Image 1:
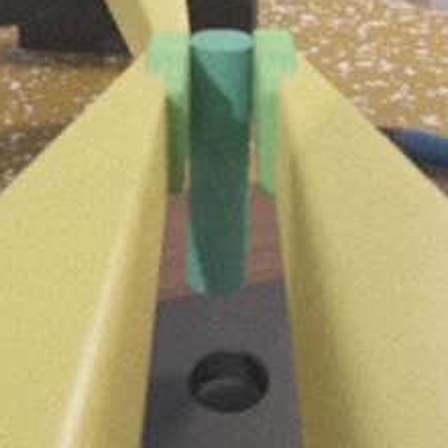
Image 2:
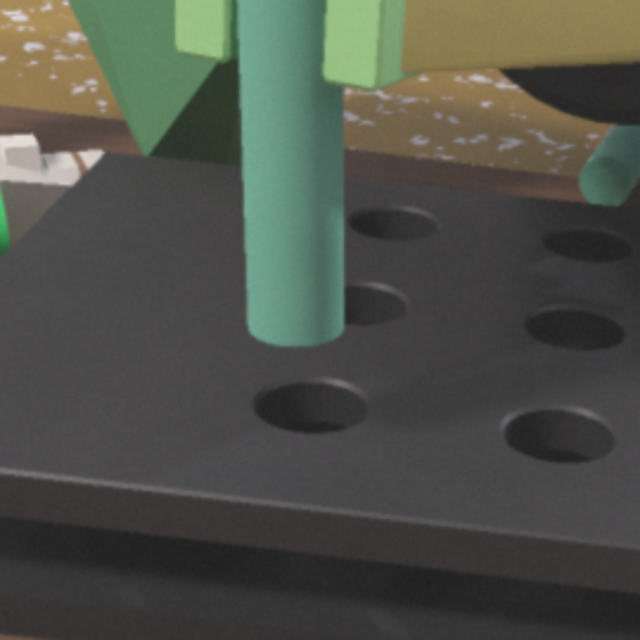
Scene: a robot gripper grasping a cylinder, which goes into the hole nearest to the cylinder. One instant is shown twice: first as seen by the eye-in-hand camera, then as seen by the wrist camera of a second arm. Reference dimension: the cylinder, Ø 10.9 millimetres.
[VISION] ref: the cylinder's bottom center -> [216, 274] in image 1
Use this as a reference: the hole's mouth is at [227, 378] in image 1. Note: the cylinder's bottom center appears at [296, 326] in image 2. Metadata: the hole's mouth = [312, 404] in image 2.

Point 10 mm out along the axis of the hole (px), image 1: [228, 328]
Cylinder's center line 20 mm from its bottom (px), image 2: [293, 155]
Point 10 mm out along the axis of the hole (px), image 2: [313, 331]
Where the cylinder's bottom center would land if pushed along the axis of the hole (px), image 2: [296, 436]
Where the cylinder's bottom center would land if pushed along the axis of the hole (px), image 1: [216, 343]

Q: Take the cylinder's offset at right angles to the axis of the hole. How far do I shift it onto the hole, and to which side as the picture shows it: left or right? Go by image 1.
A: 2.1 mm to the right

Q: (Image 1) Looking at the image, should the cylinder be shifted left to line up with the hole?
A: No

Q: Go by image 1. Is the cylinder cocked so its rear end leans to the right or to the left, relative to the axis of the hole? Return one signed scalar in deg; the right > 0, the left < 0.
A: 1

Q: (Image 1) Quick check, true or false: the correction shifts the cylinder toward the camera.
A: True

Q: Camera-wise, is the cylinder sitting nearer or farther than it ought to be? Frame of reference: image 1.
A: farther

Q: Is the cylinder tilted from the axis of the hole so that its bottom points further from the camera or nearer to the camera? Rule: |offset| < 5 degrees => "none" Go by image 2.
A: none
